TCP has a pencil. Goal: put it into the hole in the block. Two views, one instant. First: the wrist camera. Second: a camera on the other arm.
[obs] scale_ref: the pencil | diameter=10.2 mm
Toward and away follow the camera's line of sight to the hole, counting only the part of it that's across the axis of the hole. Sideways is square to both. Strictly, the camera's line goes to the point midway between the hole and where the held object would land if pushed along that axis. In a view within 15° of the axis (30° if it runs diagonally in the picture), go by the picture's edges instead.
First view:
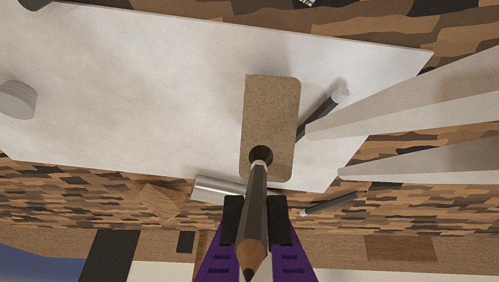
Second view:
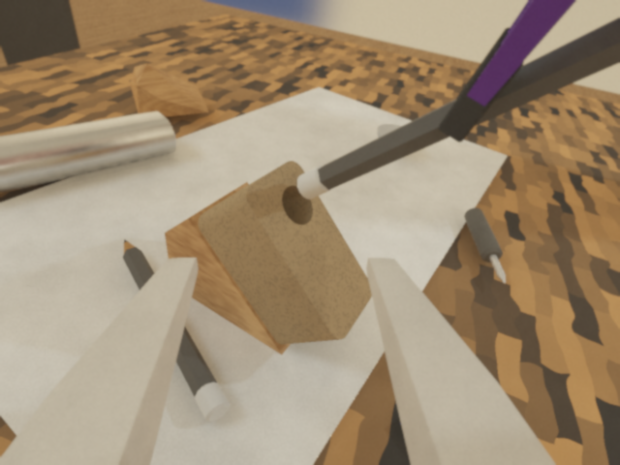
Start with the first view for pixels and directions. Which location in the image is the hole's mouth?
x=260, y=157

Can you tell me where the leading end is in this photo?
x=259, y=166

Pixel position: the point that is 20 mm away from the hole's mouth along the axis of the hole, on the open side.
x=261, y=164

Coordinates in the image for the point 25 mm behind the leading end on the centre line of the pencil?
x=257, y=177

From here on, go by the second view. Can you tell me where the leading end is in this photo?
x=304, y=187

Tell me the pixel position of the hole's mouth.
x=298, y=205

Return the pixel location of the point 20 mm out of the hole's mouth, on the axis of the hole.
x=333, y=188

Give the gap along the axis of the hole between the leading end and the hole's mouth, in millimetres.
7.0 mm

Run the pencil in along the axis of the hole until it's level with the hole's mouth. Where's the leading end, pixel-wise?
x=292, y=193

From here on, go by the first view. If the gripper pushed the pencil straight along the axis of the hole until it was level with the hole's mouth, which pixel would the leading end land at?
x=258, y=164

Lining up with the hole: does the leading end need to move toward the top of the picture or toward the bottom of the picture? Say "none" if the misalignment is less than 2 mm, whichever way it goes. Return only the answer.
up

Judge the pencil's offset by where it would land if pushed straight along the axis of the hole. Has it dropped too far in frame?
Yes

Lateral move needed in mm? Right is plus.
1.4 mm

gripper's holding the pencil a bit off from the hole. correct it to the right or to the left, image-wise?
to the right

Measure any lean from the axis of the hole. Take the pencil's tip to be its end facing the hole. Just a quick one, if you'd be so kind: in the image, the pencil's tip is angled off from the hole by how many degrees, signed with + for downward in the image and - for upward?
+2°

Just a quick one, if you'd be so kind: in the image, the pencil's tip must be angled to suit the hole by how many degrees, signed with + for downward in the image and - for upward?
-2°

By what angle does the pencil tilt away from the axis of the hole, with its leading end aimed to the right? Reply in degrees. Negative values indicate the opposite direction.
2

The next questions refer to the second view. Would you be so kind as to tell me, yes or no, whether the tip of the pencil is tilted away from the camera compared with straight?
No

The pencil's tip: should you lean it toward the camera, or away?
away

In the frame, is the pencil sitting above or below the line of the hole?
Above

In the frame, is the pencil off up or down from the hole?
up

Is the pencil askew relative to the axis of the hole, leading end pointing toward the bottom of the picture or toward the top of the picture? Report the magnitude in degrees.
up, 1°

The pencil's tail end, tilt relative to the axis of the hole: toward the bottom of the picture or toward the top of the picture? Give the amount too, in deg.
down, 1°
